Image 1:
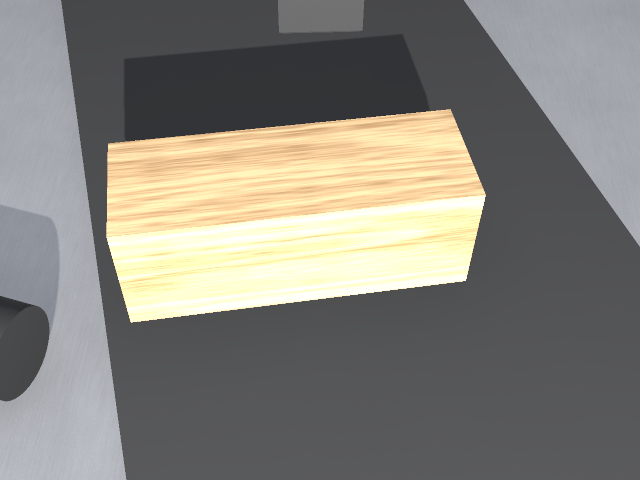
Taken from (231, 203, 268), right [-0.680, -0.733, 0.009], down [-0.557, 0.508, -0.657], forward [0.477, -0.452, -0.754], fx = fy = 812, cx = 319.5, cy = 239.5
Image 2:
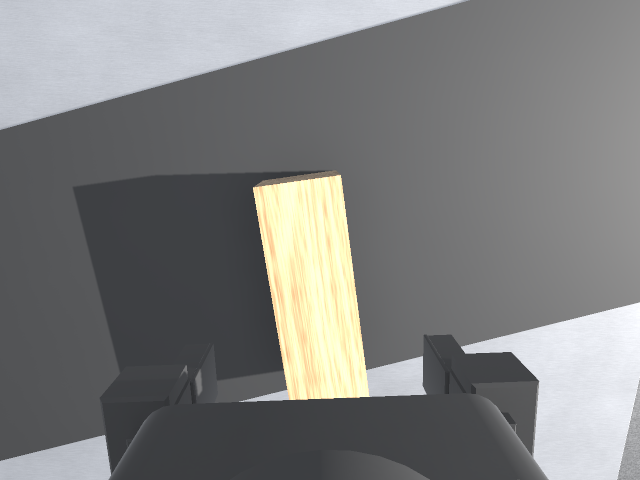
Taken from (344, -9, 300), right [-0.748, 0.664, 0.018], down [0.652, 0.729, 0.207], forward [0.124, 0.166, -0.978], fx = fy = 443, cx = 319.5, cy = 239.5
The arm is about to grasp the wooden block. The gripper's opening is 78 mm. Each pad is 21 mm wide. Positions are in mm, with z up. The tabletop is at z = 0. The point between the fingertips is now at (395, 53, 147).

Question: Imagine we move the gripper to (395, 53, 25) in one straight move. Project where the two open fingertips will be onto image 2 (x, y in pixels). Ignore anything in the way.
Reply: (255, 275) and (376, 271)

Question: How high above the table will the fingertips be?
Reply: 25 mm

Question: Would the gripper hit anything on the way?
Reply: No.
